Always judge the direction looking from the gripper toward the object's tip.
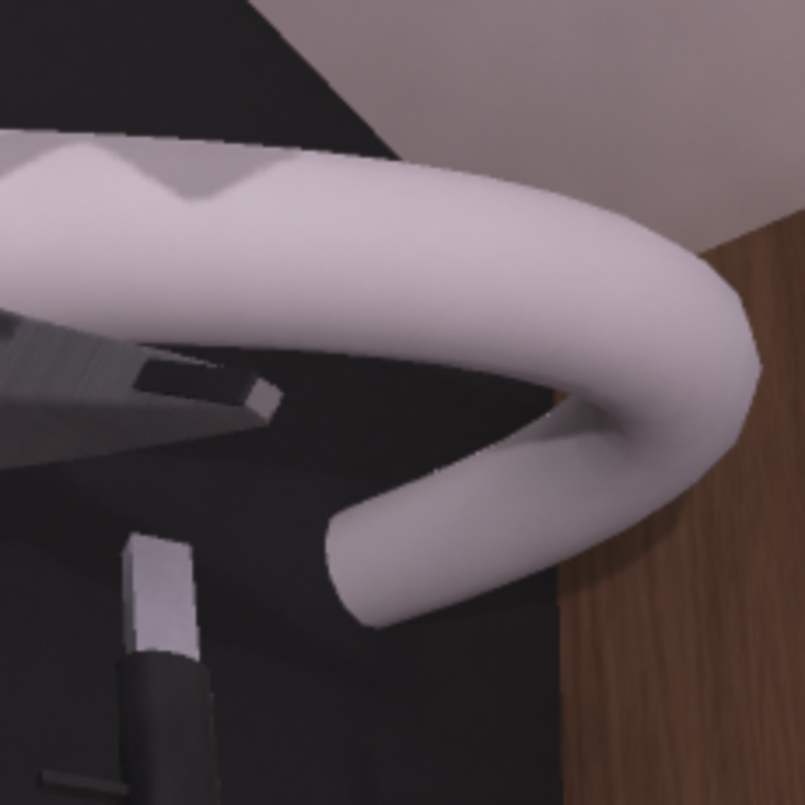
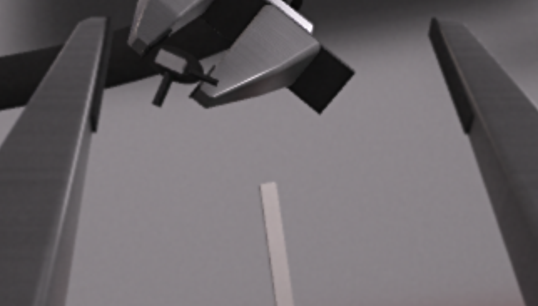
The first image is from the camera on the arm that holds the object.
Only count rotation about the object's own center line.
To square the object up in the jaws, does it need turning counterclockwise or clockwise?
counterclockwise
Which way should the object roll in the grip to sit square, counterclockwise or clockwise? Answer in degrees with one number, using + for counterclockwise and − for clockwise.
16
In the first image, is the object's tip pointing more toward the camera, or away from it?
away
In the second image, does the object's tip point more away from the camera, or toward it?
toward
